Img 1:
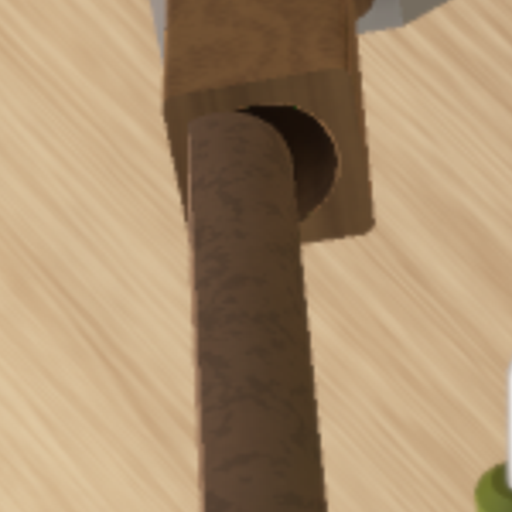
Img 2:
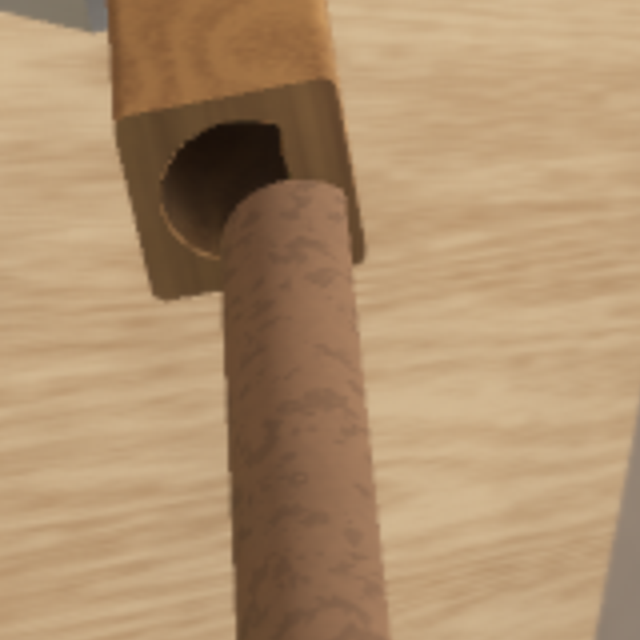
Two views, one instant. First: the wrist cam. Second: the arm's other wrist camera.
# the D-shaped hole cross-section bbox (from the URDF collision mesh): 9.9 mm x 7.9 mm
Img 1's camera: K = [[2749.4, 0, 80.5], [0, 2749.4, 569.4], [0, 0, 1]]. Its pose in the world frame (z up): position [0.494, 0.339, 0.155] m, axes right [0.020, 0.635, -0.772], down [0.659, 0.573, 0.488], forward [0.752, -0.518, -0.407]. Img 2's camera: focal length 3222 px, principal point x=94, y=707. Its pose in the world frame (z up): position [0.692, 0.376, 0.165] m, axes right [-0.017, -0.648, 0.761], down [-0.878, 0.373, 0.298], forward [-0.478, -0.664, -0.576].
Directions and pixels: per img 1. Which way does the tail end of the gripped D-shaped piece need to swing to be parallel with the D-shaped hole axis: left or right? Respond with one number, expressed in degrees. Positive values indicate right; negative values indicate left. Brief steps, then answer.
Tip at x=225, y=168
30 mm back along its center line: x=241, y=411
If it were straight, that would be at x=226, y=393
The difference has a component of 14.3 px right
At about 15.91 px/mm, that's 14.3 / 15.91 = 0.9 mm
Its tail end leans asin(0.9 / 30) = 2° that way, so its tip points left
So: -2

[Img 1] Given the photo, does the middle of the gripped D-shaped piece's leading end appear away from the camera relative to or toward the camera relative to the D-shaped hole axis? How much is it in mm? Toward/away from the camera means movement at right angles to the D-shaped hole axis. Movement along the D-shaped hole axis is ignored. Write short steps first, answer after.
Img 1: tip at x=225, y=168, D-shaped hole at x=269, y=166
Img 2: tip at x=297, y=246, D-shaped hole at x=242, y=192
Let g be the gap along the axis, d the offset away from img 1's camera, and s the offset to the right in img 1
s ≈ -3.2 mm
In img 1 it looks 0.1 mm out along the axis: 0.47 g + 0.89 d + 0.01 s = 0.1
In img 2 it looks 3.6 mm out along the axis: 0.54 g - 0.84 d - 0.06 s = 3.6
Solving: g = 3.6 mm, d = -1.7 mm
So: toward, 1.7 mm

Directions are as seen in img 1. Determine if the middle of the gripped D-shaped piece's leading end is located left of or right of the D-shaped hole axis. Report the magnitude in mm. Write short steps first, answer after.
Tip at x=225, y=168, D-shaped hole at x=269, y=166
Gap along the axis ≈ 3.6 mm
Pushed straight in, it lands at x=225, y=145
Its miss has a component of 43.5 px left
Scale that way ≈ 13.76 px/mm
Offset = 43.5 / 13.76 = 3.2 mm
So: left, 3.2 mm

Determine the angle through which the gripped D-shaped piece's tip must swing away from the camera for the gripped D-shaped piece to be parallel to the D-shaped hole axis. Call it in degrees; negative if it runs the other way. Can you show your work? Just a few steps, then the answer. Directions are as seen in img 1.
If it were straight, the gripped D-shaped piece would be seen about 28° from end-on
It's seen about 30° from end-on
Its tail end leans 30 - 28 = 2° away from the camera, so its tip points toward the camera
So: 2

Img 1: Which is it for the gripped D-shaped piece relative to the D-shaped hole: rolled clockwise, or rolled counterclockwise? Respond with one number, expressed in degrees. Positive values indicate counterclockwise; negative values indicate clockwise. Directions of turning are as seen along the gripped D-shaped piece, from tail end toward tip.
-11

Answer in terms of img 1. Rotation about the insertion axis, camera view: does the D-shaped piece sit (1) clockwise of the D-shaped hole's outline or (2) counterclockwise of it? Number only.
1
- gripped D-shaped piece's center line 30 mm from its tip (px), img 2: x=320, y=531
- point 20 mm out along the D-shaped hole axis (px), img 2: x=262, y=381
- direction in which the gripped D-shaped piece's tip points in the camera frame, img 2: [0.01, -0.62, 0.78]
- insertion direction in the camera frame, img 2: [-0.02, -0.66, 0.75]
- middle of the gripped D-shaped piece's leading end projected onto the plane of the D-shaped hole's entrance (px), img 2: x=293, y=214

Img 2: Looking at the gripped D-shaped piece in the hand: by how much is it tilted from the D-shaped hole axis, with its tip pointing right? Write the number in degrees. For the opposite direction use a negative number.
1
